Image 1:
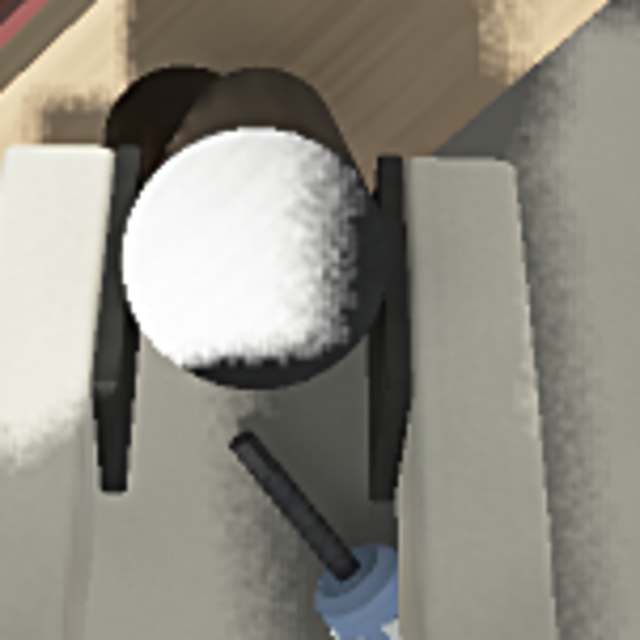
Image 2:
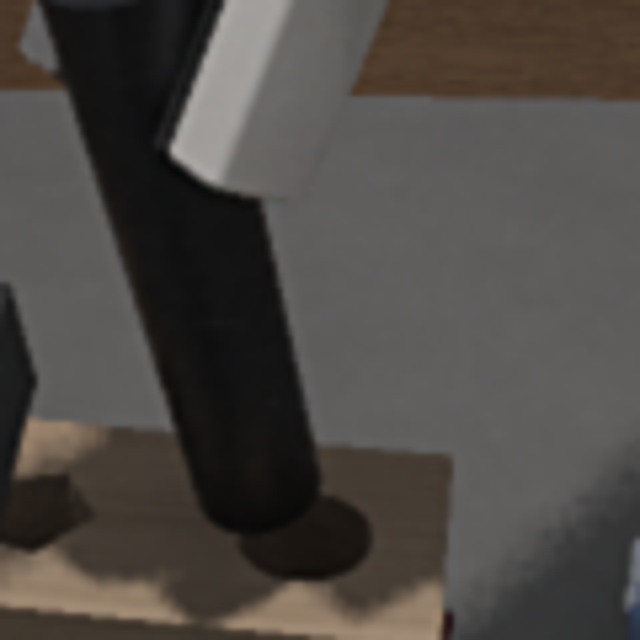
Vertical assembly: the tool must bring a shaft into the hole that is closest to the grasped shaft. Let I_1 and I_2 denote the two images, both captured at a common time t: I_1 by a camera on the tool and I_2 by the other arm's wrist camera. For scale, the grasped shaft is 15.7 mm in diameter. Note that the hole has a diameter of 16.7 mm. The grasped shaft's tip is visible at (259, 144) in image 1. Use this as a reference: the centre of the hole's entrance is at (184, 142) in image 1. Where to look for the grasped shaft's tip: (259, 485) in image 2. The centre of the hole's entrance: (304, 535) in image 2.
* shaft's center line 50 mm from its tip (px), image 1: (257, 212)
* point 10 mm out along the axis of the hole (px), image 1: (182, 175)
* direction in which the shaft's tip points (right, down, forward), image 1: [0.07, -0.19, 0.98]
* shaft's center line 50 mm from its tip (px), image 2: (171, 155)
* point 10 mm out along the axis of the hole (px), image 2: (305, 471)
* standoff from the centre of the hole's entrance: 3.6 mm
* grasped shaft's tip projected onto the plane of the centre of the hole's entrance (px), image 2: (259, 507)
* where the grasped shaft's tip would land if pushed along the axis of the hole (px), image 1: (258, 133)
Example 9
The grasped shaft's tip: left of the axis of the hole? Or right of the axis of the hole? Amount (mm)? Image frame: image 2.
left, 5.6 mm
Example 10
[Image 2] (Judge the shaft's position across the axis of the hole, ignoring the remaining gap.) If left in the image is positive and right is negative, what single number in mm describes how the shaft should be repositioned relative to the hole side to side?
-5.6 mm
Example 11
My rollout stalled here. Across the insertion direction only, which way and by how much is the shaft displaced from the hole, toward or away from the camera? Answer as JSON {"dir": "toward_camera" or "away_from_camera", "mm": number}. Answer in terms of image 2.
{"dir": "away_from_camera", "mm": 5.4}
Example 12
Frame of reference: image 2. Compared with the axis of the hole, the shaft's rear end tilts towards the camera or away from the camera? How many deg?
towards, 10°
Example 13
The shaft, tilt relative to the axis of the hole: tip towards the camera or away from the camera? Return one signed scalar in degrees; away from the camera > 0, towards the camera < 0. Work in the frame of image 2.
10
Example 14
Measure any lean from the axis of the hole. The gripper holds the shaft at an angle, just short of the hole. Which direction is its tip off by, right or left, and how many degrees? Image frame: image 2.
Right, 9 degrees
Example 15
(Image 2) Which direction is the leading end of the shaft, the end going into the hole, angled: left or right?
right
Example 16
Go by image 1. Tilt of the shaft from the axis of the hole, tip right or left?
right
